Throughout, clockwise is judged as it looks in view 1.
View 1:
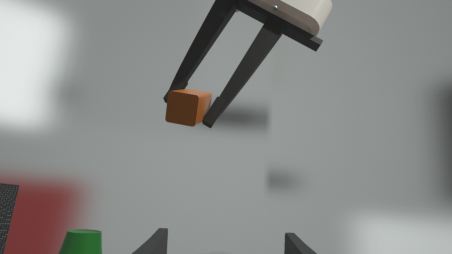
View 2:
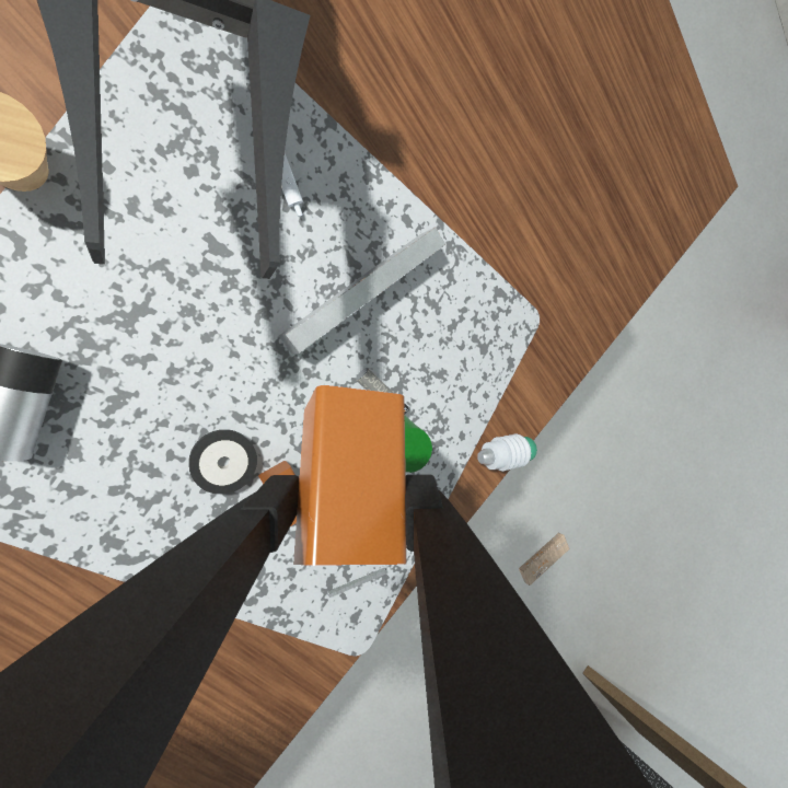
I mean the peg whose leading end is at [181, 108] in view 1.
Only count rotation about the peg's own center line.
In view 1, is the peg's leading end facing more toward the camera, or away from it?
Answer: Toward
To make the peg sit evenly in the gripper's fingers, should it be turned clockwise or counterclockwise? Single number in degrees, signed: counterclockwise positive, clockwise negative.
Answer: -20
